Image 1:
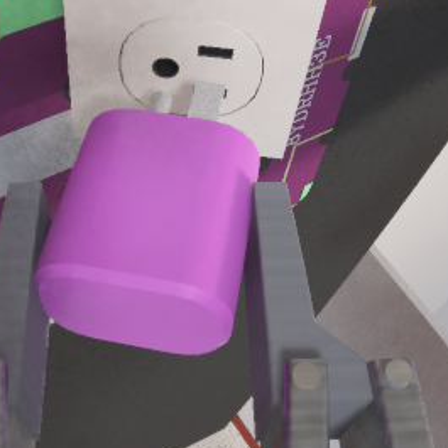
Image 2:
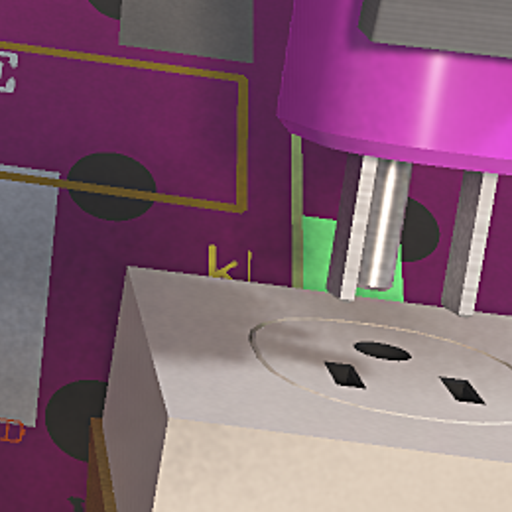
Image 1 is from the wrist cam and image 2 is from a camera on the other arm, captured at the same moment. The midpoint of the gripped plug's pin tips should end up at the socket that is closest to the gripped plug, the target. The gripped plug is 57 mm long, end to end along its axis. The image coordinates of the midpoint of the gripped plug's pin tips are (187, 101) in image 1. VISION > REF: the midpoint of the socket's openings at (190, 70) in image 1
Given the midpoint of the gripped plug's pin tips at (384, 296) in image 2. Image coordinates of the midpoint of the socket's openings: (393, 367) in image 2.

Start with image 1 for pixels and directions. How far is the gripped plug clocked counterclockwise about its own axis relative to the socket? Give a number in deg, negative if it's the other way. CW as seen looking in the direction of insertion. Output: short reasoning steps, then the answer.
Across its tip, its midline runs from (152, 96) to (222, 106)
Matched to the socket, that would run from (152, 94) to (222, 107)
So it's rolled about 3° counterclockwise
Final answer: 3
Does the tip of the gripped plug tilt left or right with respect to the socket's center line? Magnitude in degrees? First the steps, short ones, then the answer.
Tip at (187, 101)
50 mm back along its center line: (137, 287)
If it were straight, that would be at (168, 292)
The difference has a component of 31.5 px left
At about 5.46 px/mm, that's 31.5 / 5.46 = 5.8 mm
Its rear end leans asin(5.8 / 50) = 7° that way, so its tip points right
Final answer: 7° right
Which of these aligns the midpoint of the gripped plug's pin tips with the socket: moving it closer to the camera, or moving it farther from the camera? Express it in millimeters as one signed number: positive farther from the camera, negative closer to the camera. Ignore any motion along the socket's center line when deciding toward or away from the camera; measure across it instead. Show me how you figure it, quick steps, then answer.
Image 1: tip at (187, 101), socket at (190, 70)
Image 2: tip at (384, 296), socket at (393, 367)
Let g be the gap along the axis, d the offset away from image 1's camera, and s the offset to the right in image 1
s ≈ -0.1 mm
In image 1 it looks 7.1 mm out along the axis: 0.66 g + 0.75 d = 7.1
In image 2 it looks 7.4 mm out along the axis: 0.96 g - 0.07 d - 0.27 s = 7.4
Solving: g = 7.9 mm, d = 2.5 mm
Final answer: -2.5
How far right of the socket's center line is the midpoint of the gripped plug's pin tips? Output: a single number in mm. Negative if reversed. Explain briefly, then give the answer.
Tip at (187, 101), socket at (190, 70)
Gap along the axis ≈ 7.9 mm
Pushed straight in, it lands at (189, 78)
Its miss has a component of 0.5 px left
Scale that way ≈ 4.28 px/mm
Offset = 0.5 / 4.28 = 0.1 mm
Final answer: -0.1
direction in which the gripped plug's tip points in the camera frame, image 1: [0.20, -0.82, 0.53]
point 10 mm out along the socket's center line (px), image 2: (410, 281)
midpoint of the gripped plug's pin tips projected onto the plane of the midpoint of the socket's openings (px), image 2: (370, 364)
